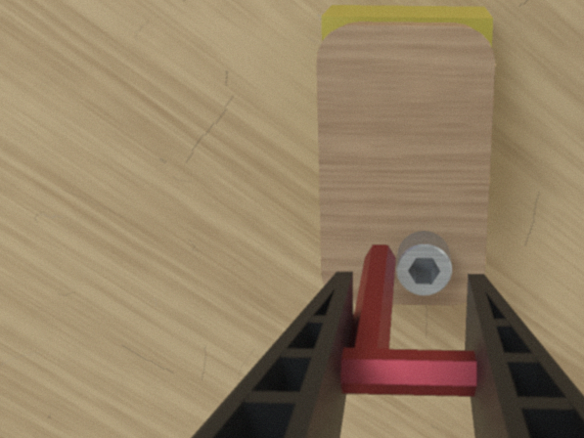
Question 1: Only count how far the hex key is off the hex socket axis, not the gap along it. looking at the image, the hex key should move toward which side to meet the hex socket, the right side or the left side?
the right side
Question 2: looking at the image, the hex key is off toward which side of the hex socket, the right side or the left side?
the left side
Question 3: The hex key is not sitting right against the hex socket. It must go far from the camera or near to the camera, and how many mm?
Far from the camera, by 3 mm.
